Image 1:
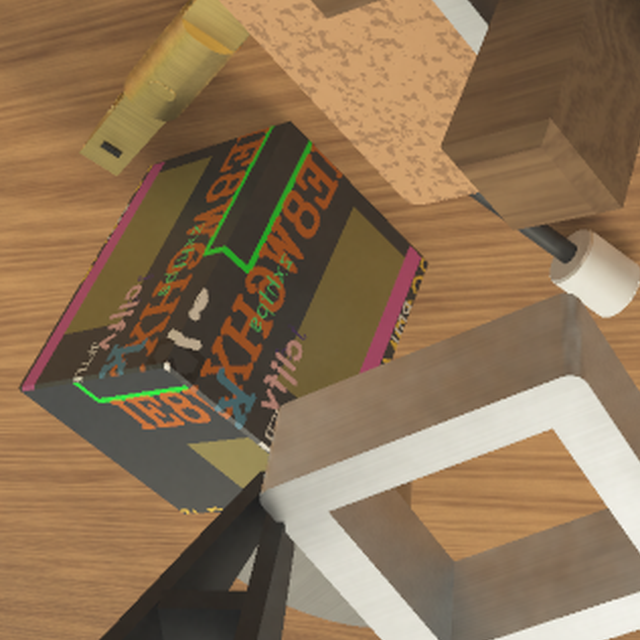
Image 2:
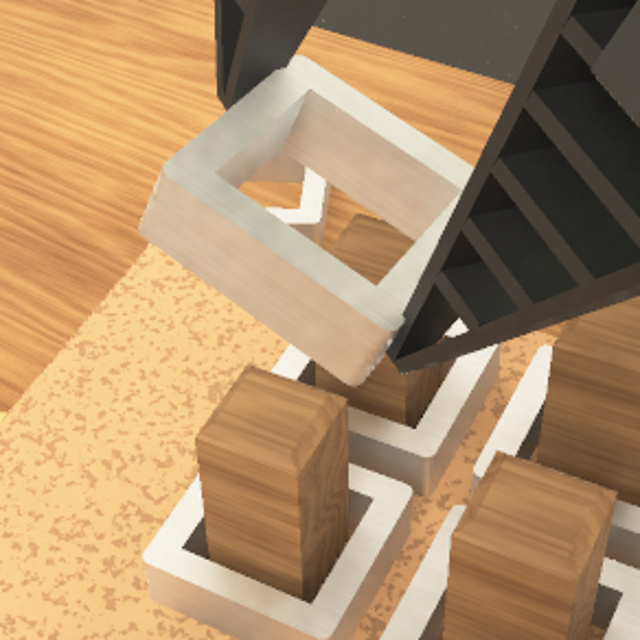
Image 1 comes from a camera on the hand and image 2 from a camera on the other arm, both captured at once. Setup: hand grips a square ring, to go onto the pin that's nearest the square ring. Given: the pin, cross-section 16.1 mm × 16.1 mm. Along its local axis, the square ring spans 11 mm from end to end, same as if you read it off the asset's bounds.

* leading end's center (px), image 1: [498, 458]
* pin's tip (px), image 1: [526, 190]
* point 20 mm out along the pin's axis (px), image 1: [479, 332]
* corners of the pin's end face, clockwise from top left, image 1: [457, 167], [541, 146], [596, 214], [513, 230]
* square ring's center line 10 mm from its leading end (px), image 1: [498, 542]
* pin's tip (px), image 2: [270, 408]
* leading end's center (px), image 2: [308, 241]
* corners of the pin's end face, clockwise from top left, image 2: [252, 367], [328, 393], [290, 452], [212, 423]
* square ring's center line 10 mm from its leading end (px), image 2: [339, 185]
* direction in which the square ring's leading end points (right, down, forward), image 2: [-0.22, 0.61, 0.76]
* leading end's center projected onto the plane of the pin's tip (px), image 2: [314, 429]
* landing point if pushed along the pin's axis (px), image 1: [580, 184]
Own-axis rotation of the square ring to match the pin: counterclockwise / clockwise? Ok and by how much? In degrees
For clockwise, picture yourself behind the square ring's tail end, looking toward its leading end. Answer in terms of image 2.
4.3 degrees counterclockwise
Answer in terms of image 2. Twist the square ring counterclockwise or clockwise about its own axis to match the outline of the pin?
counterclockwise
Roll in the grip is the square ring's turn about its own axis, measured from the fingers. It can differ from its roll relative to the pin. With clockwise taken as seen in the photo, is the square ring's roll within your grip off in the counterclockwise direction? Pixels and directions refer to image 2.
Yes
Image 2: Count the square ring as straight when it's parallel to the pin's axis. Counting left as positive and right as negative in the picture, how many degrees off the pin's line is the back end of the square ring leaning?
-21.5°
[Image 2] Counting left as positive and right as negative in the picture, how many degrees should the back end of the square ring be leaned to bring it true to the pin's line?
21.5°
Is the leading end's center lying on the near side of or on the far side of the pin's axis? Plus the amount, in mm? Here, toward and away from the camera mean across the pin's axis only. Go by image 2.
4.2 mm to the near side
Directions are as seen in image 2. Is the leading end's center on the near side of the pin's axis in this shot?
yes
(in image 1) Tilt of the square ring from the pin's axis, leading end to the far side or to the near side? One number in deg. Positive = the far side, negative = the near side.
19.1
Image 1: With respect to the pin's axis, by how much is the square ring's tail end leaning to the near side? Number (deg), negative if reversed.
19.1
